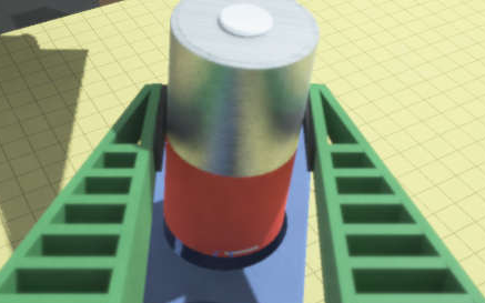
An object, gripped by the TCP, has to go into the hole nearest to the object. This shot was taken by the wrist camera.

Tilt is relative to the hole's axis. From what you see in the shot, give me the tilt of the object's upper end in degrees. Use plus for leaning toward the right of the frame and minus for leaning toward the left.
5°
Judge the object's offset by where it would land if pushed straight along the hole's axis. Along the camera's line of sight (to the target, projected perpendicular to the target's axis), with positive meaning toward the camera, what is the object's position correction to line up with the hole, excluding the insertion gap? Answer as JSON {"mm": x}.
{"mm": -1.3}
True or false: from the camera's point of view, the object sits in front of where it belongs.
True
